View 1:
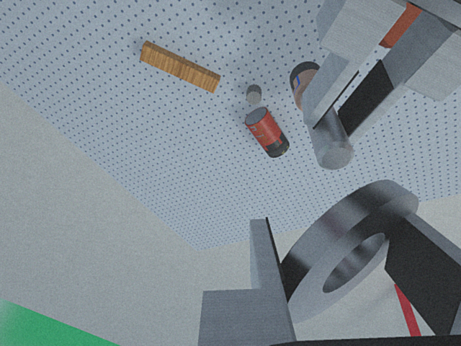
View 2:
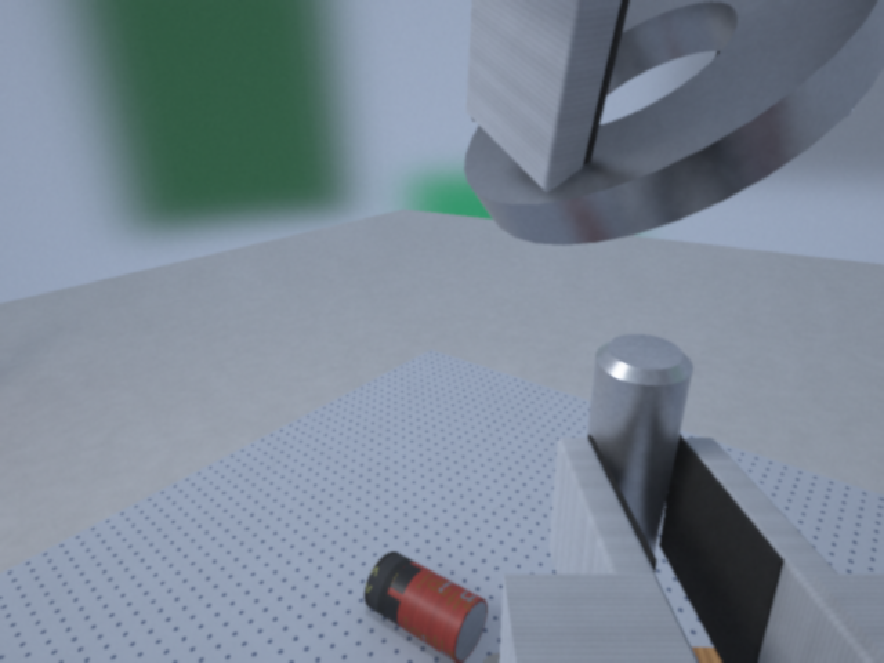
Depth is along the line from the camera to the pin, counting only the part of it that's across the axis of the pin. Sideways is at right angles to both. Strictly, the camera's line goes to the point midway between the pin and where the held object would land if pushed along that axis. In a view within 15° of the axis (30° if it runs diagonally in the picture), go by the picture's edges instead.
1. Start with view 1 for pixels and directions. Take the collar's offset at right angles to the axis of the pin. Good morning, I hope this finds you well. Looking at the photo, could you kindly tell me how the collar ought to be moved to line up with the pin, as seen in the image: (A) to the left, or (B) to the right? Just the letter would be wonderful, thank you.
B
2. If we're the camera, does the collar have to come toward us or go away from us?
toward us
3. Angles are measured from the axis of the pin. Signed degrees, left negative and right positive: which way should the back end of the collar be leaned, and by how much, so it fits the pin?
-31°
